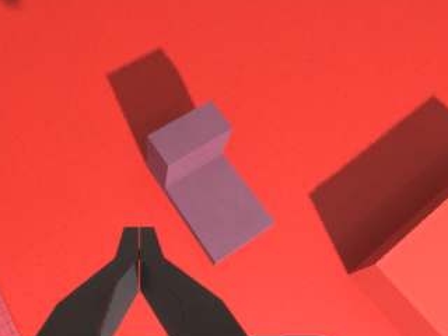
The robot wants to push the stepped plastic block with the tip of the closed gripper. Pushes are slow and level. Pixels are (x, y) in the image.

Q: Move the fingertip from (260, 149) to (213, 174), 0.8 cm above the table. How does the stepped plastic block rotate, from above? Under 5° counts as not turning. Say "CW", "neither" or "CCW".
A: CW
